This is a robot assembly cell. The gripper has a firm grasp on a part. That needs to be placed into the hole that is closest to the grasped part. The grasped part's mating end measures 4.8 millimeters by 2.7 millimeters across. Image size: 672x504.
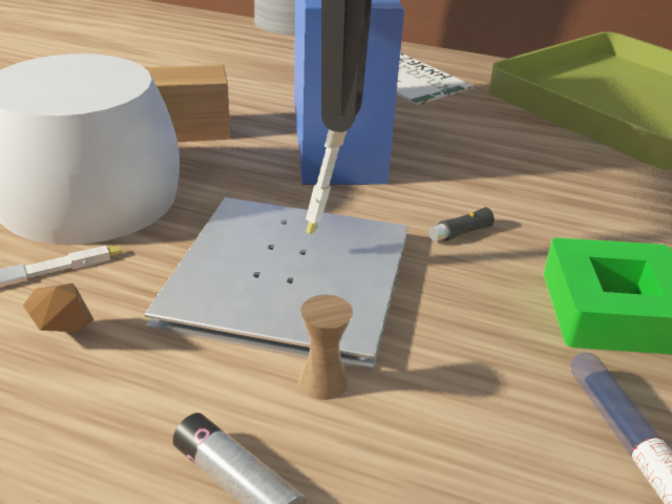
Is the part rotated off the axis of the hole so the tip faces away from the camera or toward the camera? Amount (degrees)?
toward, 5°

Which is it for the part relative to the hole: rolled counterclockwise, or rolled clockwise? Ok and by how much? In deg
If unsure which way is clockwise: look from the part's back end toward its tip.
Unclear from this view: somewhere between 43° clockwise and 1° clockwise. I'd look again from closer, or from another side.

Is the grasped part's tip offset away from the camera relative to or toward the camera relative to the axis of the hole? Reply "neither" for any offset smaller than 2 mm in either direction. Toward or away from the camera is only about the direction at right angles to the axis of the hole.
neither

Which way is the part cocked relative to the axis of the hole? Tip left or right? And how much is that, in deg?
left, 12°

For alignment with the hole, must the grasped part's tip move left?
yes

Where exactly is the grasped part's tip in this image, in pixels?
(310, 231)

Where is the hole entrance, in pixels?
(302, 252)

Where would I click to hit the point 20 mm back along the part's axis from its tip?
(320, 193)

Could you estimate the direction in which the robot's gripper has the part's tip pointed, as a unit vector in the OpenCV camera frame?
[-0.25, 0.85, 0.47]

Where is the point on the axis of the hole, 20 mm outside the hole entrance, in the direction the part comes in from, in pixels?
(303, 216)

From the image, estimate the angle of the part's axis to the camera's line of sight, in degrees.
63°

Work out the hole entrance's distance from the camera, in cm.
34.4 cm

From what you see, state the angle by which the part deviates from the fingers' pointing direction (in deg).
13°

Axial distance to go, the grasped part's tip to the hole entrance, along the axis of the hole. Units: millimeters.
12.0 mm

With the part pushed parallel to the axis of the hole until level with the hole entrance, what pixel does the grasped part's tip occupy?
(309, 253)

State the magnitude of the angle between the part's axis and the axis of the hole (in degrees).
13°
